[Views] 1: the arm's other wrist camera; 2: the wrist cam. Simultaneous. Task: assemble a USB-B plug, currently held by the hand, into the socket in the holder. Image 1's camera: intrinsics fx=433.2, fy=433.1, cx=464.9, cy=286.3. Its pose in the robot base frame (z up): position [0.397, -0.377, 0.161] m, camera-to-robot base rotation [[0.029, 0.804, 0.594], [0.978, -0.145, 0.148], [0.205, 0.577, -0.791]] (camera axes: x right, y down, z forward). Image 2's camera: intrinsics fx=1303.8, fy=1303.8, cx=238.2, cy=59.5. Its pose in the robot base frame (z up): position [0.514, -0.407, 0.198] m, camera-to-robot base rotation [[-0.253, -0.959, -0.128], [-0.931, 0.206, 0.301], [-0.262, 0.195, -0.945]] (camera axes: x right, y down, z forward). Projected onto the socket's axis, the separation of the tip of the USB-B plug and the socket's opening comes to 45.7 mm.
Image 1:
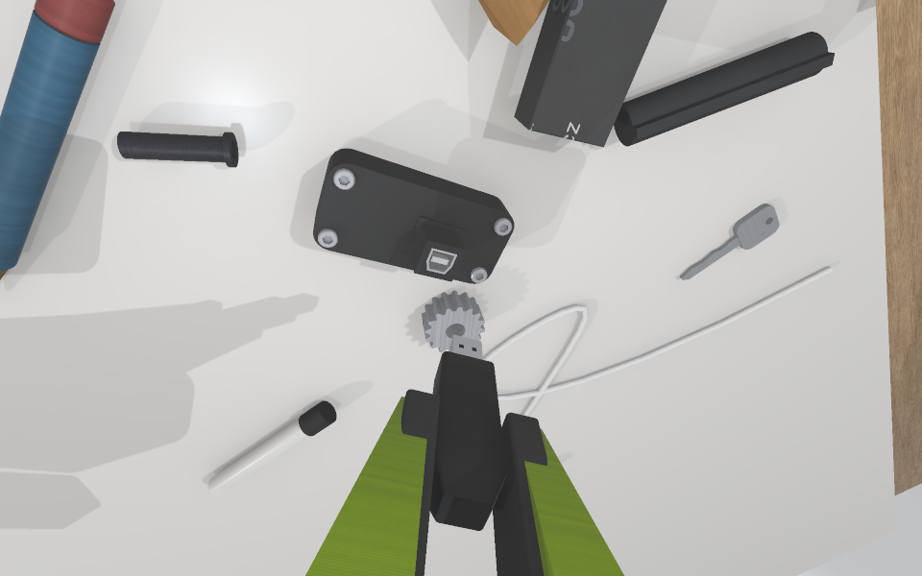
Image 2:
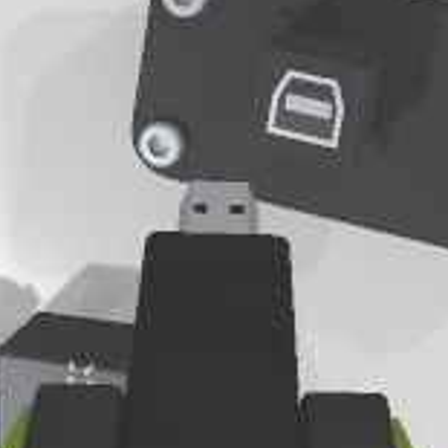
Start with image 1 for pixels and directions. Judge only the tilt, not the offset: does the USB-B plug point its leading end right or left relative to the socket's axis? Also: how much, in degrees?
Right, 8°
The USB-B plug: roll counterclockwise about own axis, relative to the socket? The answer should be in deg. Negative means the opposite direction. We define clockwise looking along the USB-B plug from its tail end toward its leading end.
+6
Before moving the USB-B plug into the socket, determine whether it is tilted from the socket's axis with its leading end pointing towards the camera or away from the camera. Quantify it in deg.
Away, 17°
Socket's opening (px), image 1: [440, 261]
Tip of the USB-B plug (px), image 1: [464, 348]
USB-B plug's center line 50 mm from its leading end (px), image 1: [463, 494]
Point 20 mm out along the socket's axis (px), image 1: [450, 294]
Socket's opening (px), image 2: [307, 107]
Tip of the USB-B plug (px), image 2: [218, 212]
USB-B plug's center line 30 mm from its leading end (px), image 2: [212, 399]
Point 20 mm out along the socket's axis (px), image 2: [271, 145]
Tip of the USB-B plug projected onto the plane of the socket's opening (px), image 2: [312, 108]
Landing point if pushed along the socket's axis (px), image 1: [438, 261]
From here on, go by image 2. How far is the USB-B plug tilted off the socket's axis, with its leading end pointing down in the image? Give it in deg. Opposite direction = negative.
-12
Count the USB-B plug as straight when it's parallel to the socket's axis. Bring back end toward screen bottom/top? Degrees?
Toward screen top, 12°
